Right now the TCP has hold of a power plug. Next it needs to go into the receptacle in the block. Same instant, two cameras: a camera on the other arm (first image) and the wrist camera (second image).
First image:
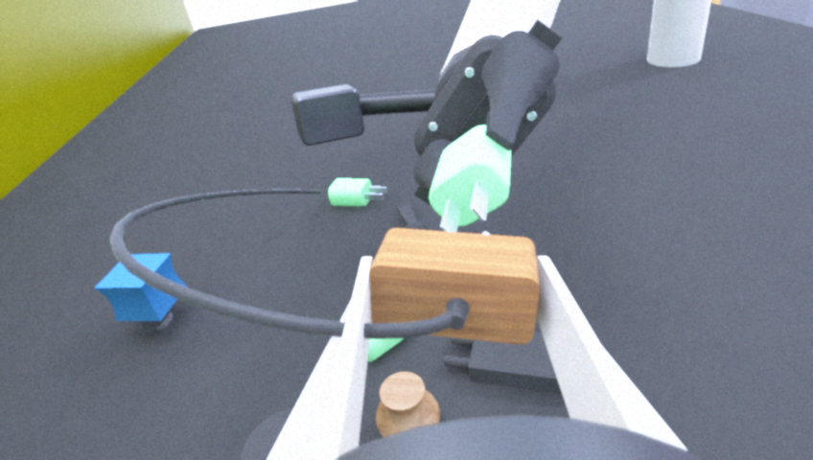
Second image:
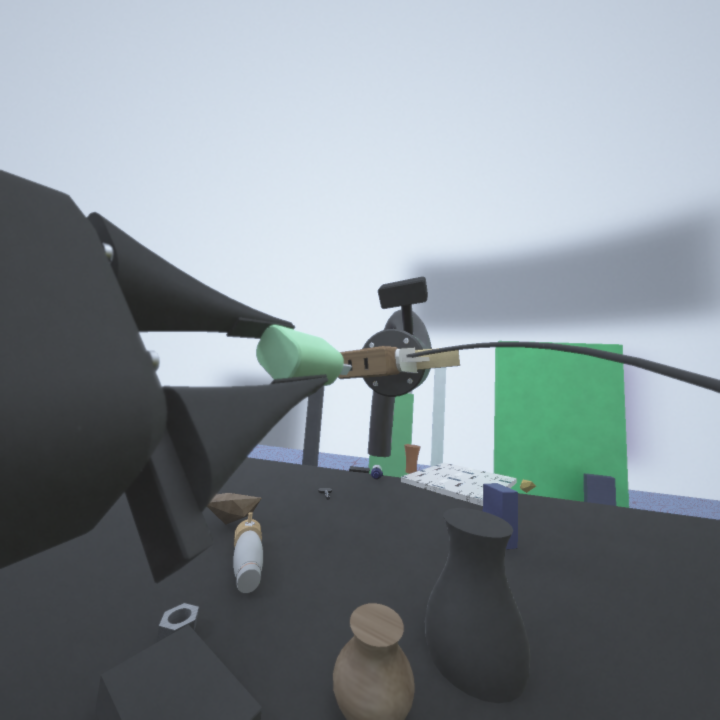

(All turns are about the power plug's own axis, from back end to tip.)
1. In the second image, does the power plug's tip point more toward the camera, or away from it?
away
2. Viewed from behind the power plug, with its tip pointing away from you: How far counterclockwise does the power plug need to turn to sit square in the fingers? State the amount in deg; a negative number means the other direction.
-18
